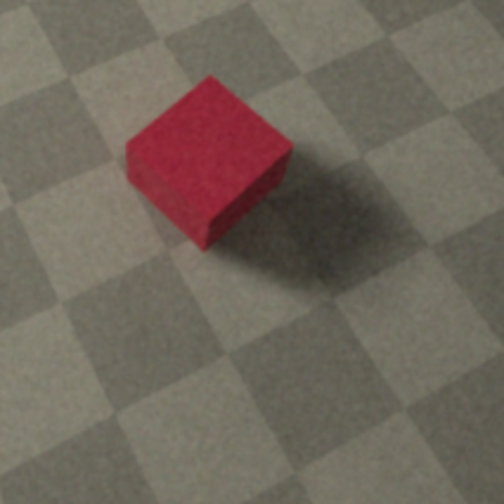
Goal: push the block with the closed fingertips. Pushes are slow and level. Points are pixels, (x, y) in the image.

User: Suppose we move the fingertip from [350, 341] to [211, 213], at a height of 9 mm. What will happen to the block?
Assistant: It slides, and turns clockwise by about 30° (seen from above).
